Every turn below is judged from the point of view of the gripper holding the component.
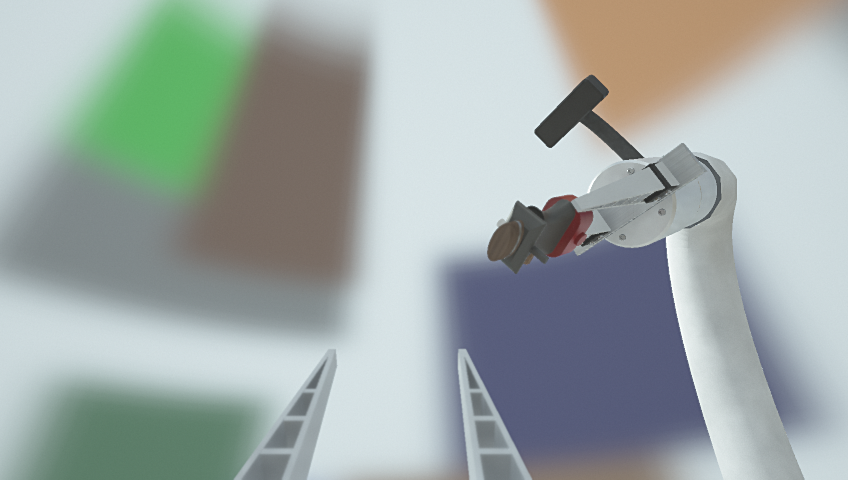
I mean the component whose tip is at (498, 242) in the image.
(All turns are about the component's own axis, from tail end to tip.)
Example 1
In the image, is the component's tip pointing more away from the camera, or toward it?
Toward
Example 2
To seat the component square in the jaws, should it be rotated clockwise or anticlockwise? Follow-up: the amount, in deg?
Anticlockwise, 20°
